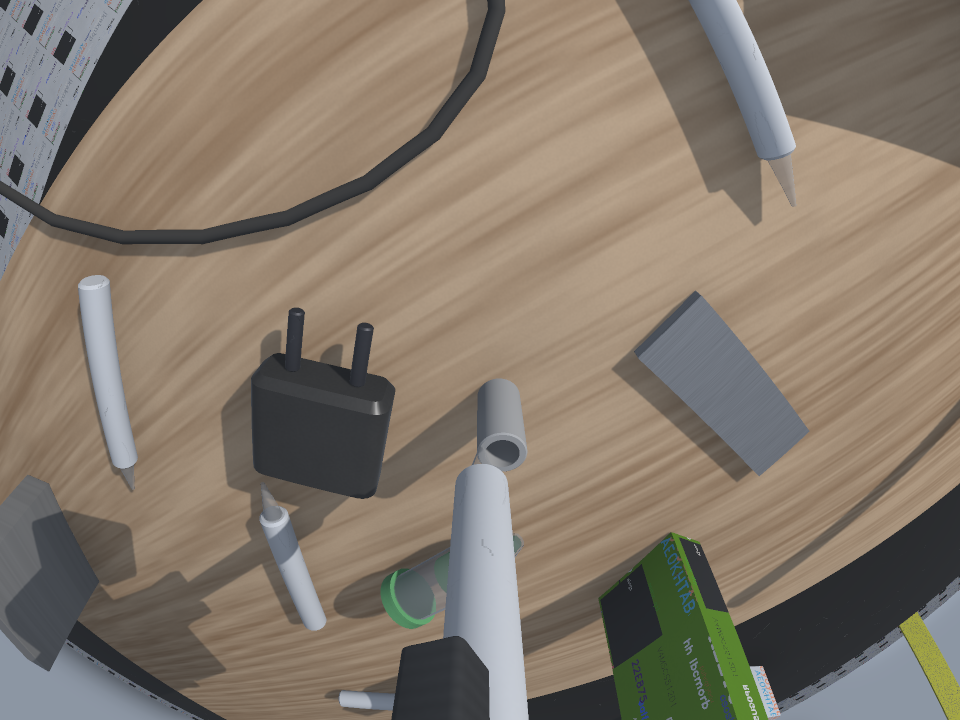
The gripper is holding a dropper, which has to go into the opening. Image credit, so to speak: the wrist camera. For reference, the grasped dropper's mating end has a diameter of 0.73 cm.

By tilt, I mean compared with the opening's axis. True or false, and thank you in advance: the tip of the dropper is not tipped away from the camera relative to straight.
False

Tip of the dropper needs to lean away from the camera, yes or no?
No

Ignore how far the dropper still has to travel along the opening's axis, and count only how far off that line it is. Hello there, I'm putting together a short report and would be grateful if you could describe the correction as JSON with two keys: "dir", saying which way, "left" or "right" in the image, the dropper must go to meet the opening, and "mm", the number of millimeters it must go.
{"dir": "right", "mm": 5}

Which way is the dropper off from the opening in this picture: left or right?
left

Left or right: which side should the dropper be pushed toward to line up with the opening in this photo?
right

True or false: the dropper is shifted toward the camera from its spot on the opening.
True

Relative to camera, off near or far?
Near

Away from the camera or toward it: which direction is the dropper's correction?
Away from the camera.
